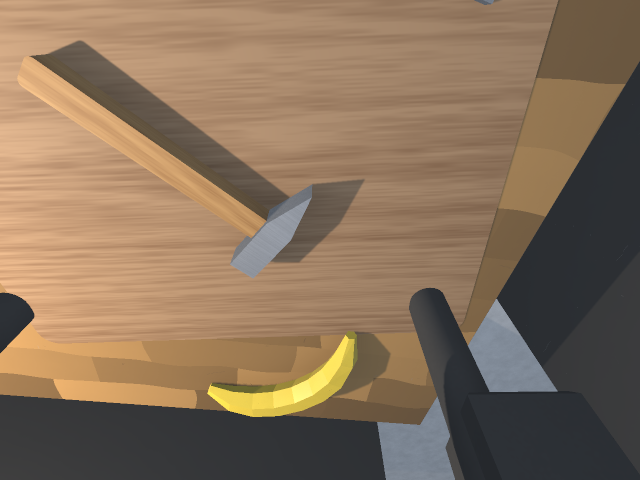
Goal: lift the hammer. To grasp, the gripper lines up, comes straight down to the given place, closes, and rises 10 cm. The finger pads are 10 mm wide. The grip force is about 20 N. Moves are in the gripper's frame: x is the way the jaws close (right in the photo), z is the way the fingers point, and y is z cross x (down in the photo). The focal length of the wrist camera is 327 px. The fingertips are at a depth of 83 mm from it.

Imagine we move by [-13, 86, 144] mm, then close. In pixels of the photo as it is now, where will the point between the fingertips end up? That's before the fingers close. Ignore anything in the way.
[268, 252]

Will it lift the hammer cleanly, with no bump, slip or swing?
Yes.
